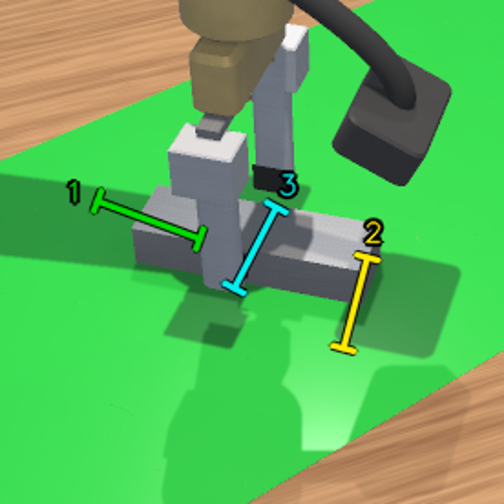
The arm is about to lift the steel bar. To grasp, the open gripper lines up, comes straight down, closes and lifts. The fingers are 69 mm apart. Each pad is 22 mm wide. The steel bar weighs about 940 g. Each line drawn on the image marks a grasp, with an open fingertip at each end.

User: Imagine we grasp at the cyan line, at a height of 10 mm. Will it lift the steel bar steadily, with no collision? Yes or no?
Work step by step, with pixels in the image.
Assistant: Open fingertips: (234, 288) and (276, 207)
Way in: clear.
The fingers overlap it by 14 mm from their tips.
Width at the pads: 38 mm
Once gripped, the pads press on it head-on.
Weight: about 940 g
Center of mass: (257, 243), 1 mm horizontally from the middle of where it's gripped
The pads can hold that.
Answer: Yes
